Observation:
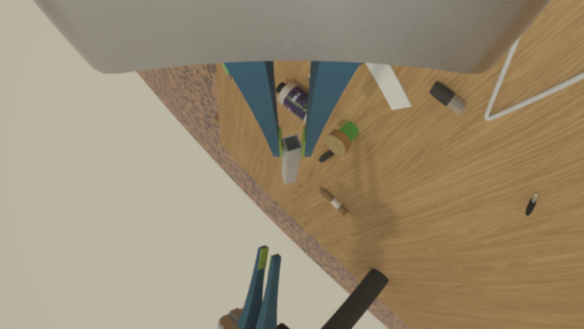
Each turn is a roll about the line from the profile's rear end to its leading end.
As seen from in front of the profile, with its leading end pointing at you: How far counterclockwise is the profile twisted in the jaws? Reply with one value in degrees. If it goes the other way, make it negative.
-17.3

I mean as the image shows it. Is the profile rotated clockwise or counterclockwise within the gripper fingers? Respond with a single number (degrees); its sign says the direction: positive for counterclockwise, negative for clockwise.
17.3

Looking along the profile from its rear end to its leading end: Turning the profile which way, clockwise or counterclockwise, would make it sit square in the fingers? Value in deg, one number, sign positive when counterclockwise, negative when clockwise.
-17.3
